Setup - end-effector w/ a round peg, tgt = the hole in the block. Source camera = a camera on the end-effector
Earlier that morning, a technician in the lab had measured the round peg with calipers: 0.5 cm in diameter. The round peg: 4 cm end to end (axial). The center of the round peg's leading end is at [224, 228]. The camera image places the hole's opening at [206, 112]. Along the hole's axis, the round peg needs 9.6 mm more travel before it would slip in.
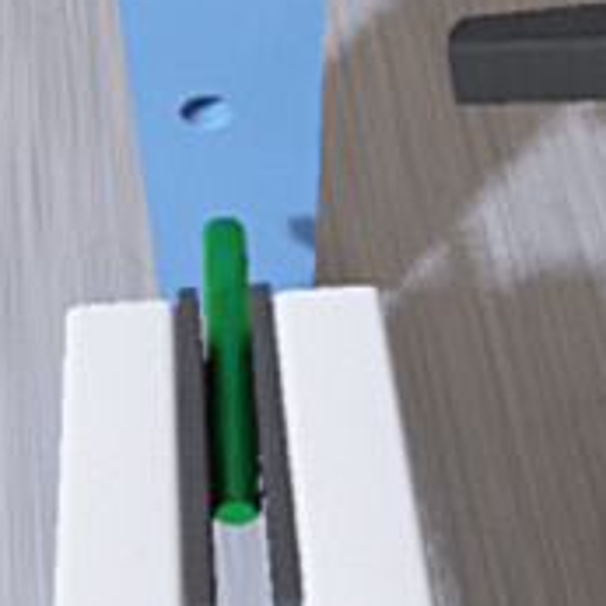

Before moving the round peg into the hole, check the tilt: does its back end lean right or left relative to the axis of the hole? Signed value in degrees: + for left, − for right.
+1
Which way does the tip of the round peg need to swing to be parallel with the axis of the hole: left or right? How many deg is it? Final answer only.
left, 1 degree
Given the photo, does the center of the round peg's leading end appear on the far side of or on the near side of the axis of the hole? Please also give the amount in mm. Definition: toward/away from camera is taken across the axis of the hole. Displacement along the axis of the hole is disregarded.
far side, 9.1 mm
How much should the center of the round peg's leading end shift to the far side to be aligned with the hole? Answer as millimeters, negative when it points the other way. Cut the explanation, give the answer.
-9.1
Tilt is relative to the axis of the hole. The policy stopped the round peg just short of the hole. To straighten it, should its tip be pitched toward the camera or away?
Its tip should be pitched toward the camera.
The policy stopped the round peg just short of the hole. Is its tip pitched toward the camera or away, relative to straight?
Its tip is pitched away from the camera.
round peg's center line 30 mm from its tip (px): [232, 433]
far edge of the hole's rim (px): [207, 127]
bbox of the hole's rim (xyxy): [181, 97, 230, 127]
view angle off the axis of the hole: 52 degrees
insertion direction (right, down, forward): [-0.07, -0.84, 0.53]
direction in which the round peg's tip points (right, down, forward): [-0.04, -0.67, 0.74]
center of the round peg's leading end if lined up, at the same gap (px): [210, 183]
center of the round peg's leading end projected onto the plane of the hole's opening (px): [219, 159]
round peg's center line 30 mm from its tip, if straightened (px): [240, 476]
